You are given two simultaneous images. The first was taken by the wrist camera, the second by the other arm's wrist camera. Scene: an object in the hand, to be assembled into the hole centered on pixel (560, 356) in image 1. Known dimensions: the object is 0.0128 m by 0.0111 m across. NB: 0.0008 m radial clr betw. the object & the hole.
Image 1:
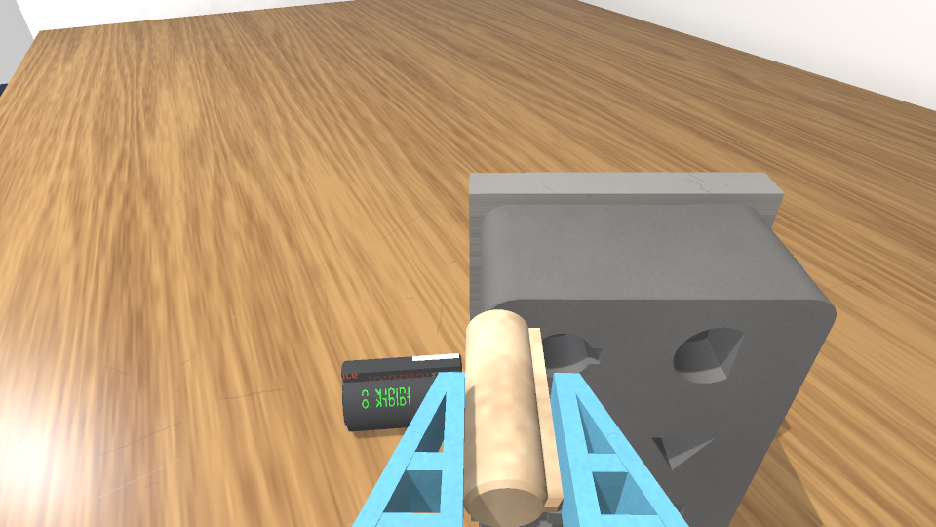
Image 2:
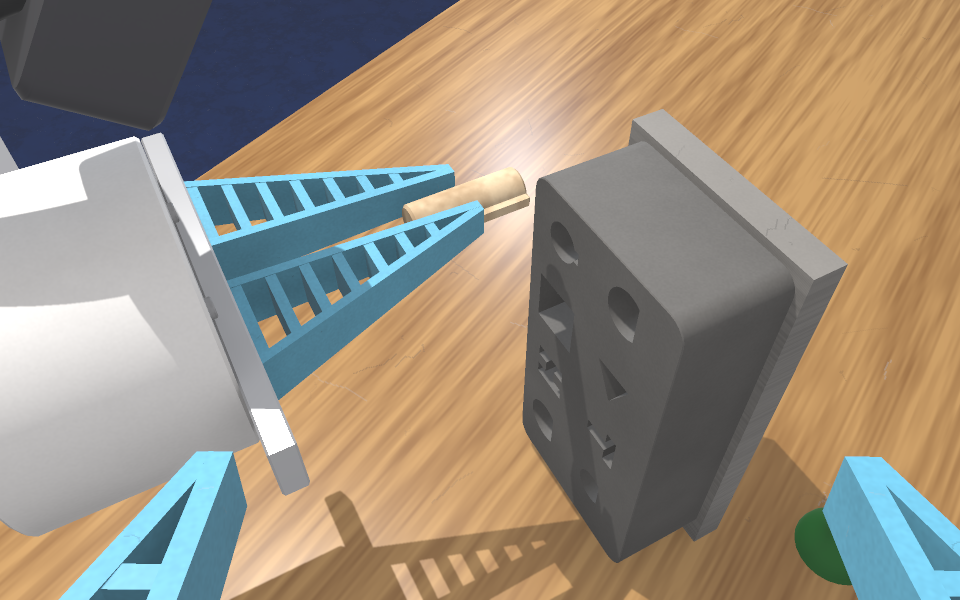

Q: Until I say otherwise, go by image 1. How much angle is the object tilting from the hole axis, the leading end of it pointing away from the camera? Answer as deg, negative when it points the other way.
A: -1
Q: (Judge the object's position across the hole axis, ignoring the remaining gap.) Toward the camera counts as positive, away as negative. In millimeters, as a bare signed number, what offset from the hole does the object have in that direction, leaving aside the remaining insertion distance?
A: 16
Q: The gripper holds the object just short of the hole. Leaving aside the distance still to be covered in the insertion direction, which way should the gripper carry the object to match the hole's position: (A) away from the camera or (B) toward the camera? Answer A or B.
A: A
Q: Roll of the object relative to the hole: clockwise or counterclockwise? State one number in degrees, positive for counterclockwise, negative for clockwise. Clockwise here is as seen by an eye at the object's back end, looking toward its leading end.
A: -1
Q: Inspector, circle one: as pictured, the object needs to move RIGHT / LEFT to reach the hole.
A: Right
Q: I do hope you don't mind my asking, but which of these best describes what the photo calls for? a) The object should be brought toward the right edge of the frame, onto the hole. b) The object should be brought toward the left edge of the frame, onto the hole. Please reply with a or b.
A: a
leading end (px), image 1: (497, 330)
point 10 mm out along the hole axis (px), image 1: (567, 395)
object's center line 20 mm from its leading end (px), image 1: (502, 425)
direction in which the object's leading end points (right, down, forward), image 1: [0.01, -0.60, 0.80]
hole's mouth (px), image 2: (562, 242)
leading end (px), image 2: (517, 185)
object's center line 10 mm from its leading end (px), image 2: (485, 197)
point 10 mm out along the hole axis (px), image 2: (531, 254)
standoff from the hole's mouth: 7 mm
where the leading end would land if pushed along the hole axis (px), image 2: (540, 177)
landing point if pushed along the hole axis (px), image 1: (495, 304)
